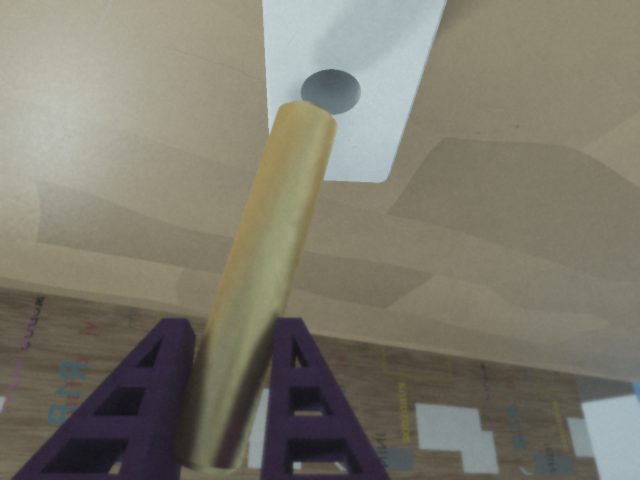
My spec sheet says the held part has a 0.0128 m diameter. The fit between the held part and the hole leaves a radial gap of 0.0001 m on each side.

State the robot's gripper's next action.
Swing the held part's back end 15 degrees to the right and 12 degrees toward the viewer, pivoting on its tip. Shift the held part 4.5 mm to the right and 1.4 mm away from the viewer. Then push it straight in.
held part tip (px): (309, 115)
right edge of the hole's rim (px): (361, 93)
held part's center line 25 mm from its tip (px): (274, 228)
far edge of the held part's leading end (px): (311, 128)
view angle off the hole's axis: 44 degrees
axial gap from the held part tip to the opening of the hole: 7.7 mm
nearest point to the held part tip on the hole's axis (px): (331, 120)
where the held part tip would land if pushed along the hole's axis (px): (309, 88)
